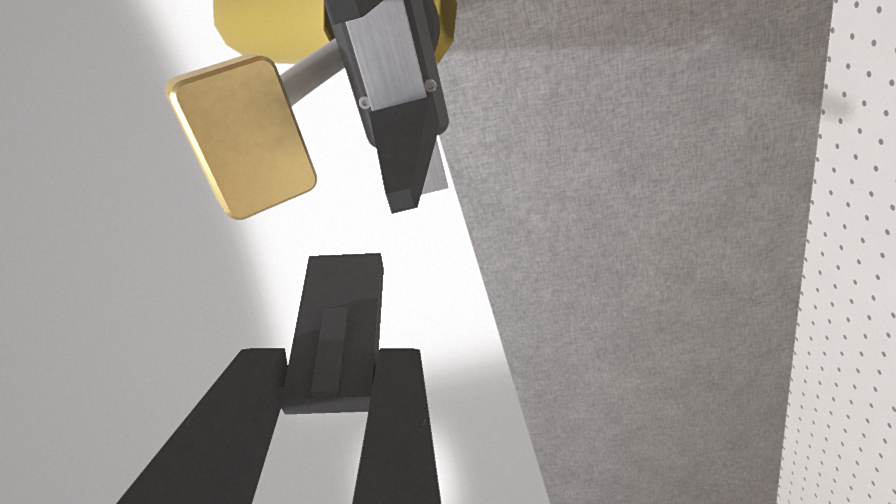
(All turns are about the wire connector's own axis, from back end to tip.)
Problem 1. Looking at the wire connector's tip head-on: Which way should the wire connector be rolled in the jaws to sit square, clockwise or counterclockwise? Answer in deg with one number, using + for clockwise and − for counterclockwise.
-2.9
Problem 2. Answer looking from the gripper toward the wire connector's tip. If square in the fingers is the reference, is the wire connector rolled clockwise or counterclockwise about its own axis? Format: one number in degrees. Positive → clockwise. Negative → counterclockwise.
-2.9
